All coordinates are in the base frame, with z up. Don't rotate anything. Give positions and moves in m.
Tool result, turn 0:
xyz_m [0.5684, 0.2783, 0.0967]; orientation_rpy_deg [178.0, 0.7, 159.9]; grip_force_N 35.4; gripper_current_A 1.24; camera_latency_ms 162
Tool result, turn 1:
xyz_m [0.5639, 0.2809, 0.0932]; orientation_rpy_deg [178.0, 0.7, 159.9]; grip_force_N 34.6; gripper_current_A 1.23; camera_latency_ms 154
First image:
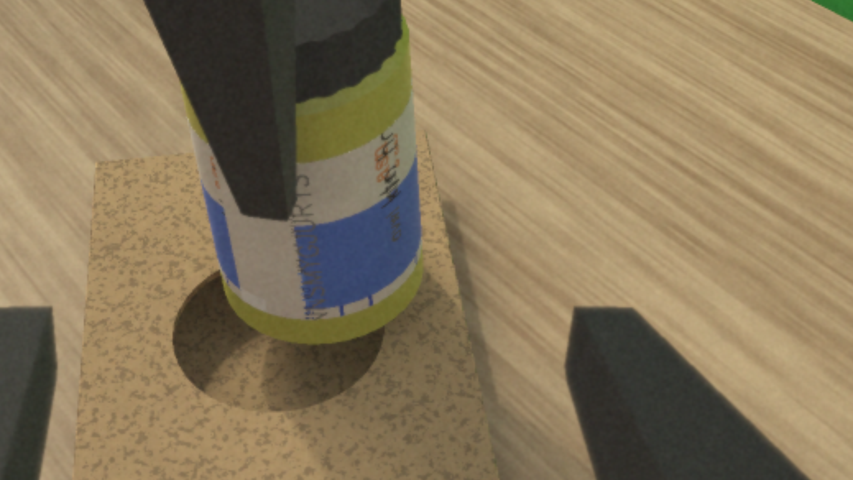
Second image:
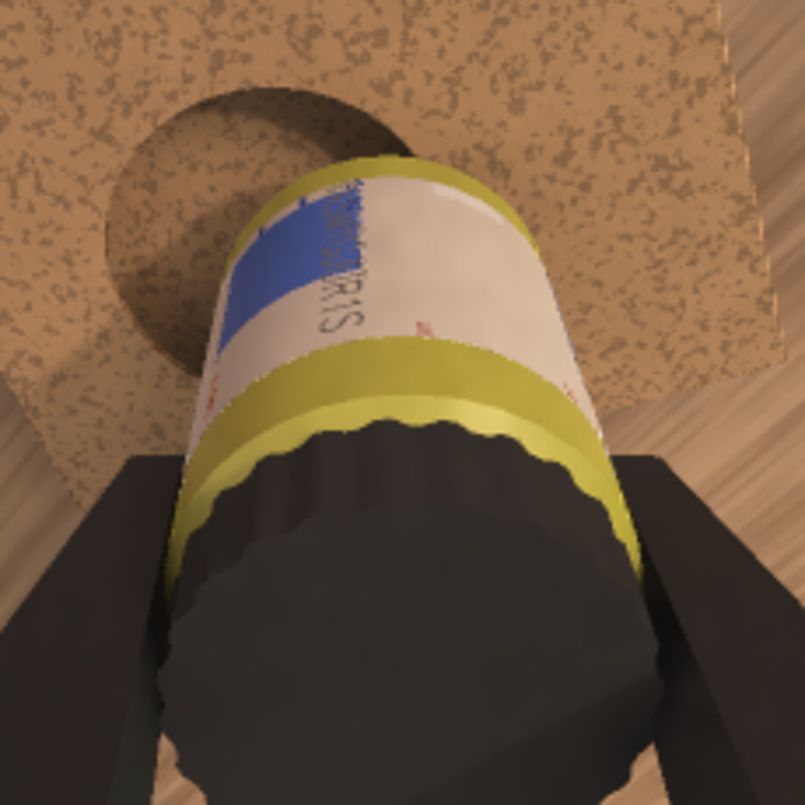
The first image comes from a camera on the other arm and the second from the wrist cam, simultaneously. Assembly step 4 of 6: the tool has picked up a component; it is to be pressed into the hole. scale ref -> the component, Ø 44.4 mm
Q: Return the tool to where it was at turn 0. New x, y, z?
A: [0.5684, 0.2783, 0.0967]
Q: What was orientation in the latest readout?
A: [178.0, 0.7, 159.9]
